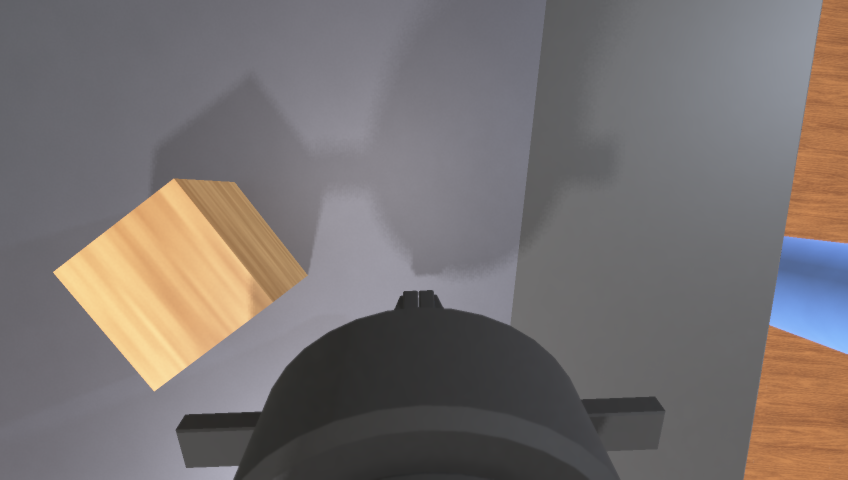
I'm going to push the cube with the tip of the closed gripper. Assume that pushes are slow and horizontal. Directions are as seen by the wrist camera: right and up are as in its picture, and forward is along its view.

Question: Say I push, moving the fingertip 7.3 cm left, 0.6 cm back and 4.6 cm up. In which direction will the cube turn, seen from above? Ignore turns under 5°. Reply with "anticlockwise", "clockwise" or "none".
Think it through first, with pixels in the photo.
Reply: The push goes from (418, 306) to (210, 178).
In the photo, it goes mostly left.
The center of mass is at (199, 274). Projected to the push's height, it's at (205, 271).
The push's line passes above the center of mass.
Pushing left, above the center of mass, turns it counterclockwise.
Answer: anticlockwise
